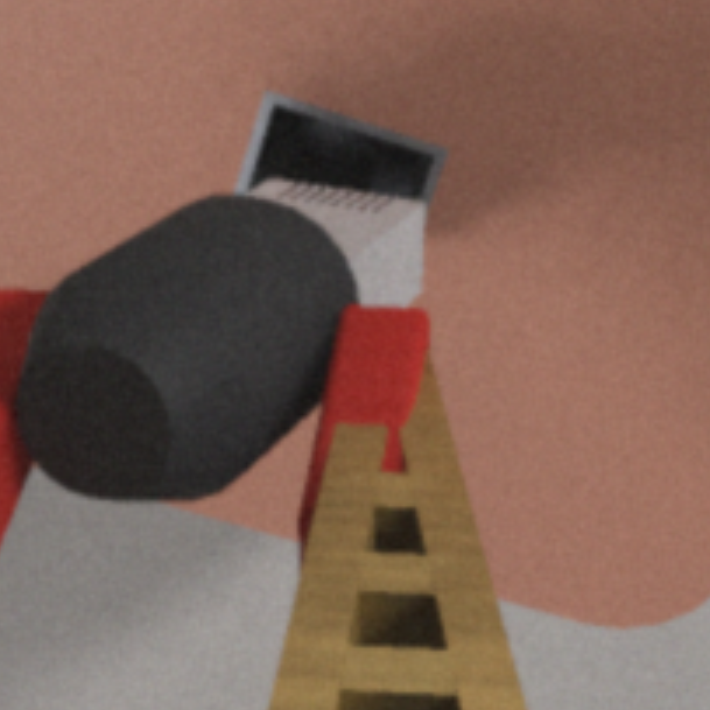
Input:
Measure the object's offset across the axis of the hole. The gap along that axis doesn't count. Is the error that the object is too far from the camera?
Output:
Yes
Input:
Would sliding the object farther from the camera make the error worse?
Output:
Yes
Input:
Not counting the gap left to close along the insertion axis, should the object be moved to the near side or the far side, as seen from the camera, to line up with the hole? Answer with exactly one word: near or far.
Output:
near
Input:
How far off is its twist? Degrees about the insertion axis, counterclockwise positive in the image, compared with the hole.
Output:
+17
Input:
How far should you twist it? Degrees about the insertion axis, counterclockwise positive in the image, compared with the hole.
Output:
-17
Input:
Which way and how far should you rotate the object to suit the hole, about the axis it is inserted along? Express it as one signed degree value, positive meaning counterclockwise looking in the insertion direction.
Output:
-17°
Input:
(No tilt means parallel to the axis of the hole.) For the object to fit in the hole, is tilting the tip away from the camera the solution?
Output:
No
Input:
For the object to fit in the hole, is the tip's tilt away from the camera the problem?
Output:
Yes
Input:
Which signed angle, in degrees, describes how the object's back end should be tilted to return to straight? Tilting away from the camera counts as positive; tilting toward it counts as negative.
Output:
+2°
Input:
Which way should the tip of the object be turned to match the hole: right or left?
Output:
Left
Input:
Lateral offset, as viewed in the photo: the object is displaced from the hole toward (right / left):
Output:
Right
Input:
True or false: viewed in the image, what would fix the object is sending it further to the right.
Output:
False
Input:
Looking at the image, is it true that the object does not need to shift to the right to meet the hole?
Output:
Yes
